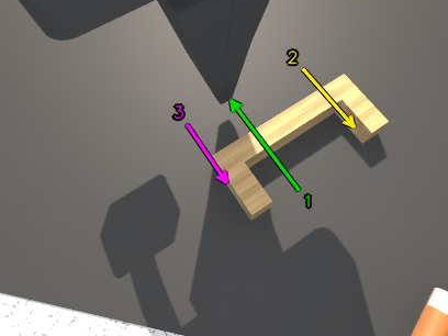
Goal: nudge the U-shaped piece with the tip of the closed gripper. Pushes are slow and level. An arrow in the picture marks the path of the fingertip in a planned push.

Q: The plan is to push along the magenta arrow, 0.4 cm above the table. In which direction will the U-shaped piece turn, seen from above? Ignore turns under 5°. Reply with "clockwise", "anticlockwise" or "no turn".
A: anticlockwise
